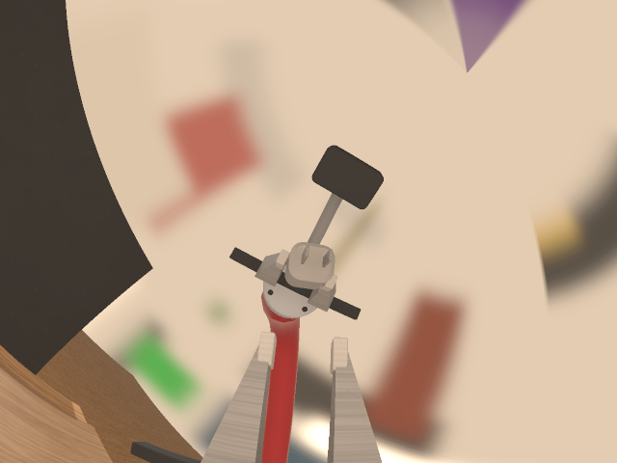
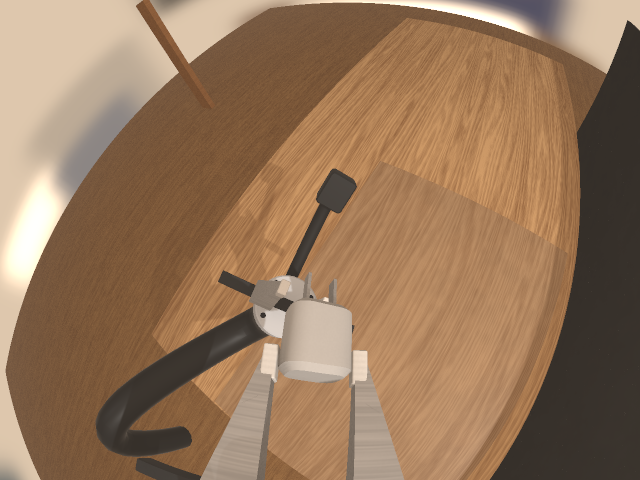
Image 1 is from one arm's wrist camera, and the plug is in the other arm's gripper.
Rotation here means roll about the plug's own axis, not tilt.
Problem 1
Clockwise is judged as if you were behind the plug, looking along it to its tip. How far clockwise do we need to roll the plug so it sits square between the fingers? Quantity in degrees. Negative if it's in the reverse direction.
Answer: -18

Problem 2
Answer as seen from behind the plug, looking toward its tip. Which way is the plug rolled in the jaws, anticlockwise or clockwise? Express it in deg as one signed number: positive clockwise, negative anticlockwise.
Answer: 18
